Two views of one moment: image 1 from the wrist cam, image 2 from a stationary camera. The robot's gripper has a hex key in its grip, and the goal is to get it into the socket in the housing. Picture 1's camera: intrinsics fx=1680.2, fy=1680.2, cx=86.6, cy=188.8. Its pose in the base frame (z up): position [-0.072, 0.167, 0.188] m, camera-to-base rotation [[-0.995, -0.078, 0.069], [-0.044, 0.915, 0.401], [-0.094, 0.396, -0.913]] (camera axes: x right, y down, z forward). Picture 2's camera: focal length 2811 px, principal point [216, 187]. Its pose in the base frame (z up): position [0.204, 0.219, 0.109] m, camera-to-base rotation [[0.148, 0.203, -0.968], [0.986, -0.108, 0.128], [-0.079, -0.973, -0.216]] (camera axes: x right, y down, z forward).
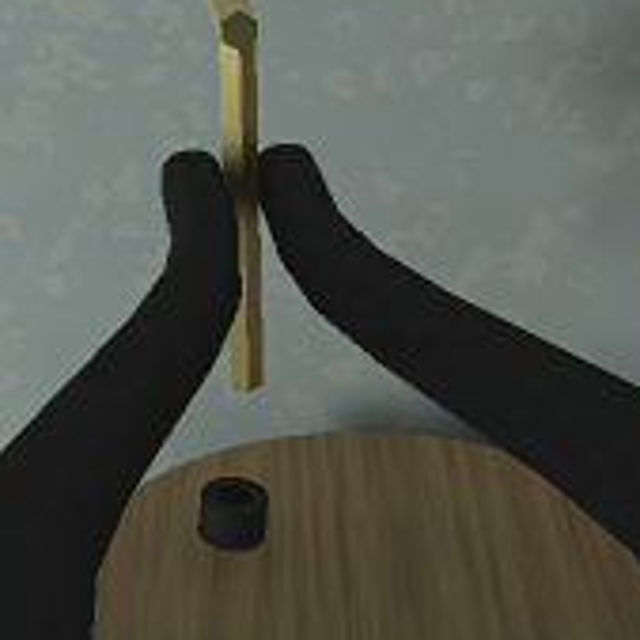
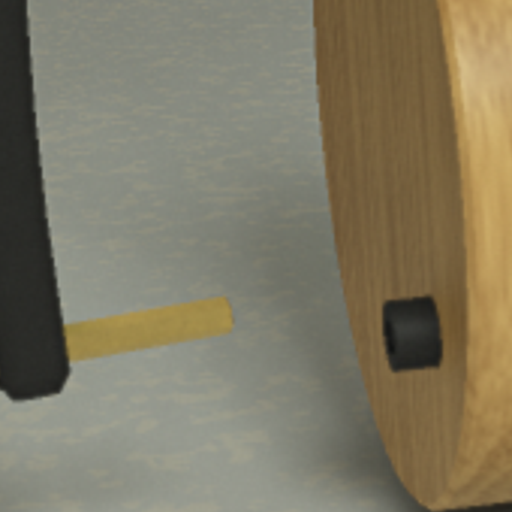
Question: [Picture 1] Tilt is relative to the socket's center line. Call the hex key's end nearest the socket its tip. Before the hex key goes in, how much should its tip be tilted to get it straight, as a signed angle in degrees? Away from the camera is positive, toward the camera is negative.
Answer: +1.7°
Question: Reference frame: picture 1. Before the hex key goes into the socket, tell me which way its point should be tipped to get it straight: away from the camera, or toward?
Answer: Away
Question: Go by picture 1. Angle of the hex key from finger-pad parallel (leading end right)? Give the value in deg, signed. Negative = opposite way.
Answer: 0.0
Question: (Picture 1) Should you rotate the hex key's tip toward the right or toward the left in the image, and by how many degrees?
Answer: Toward the left, 6.2°
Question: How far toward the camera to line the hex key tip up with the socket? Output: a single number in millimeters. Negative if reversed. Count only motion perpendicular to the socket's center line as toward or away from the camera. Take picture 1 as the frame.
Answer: -4.5
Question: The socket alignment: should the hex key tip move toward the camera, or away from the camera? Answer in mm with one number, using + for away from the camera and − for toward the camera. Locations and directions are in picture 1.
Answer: 4.5
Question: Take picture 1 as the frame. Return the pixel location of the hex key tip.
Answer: [246, 383]
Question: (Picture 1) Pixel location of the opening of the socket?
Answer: [234, 495]
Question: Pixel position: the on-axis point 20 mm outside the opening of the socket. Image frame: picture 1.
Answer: [249, 338]
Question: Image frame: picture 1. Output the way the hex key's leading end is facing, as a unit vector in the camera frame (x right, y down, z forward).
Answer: [0.06, 0.93, 0.36]
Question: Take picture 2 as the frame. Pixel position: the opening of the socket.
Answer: [389, 336]
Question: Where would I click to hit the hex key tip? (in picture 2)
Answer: [229, 314]
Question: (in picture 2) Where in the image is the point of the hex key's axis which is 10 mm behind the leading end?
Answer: [137, 331]
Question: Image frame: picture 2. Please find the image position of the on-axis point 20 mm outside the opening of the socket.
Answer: [203, 358]
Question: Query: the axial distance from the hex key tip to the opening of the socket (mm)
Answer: 16.9
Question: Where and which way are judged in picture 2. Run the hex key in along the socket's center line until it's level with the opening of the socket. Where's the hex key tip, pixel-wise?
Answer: [387, 295]
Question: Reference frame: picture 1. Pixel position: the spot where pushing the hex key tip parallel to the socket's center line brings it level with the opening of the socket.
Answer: [233, 518]
